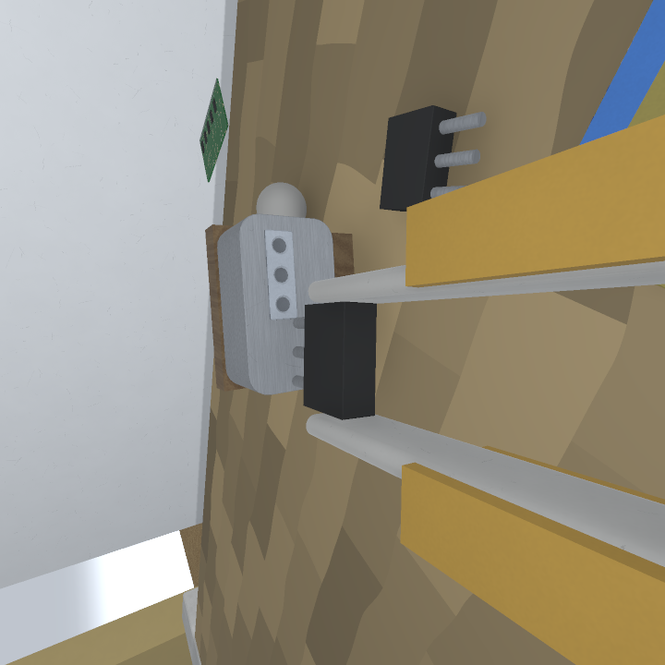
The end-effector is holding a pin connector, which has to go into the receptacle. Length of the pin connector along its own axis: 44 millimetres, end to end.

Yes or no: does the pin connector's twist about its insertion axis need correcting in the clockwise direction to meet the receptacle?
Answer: No
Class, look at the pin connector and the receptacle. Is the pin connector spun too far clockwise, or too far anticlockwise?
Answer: clockwise
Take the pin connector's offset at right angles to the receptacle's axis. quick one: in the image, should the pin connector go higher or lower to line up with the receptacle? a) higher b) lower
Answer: a
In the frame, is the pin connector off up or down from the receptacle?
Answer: down
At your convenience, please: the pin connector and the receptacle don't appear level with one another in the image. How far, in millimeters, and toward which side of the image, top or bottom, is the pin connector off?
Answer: Toward the bottom, 31.9 mm
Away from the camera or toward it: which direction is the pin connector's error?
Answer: Away from the camera.
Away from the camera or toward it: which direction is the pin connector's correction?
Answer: Toward the camera.
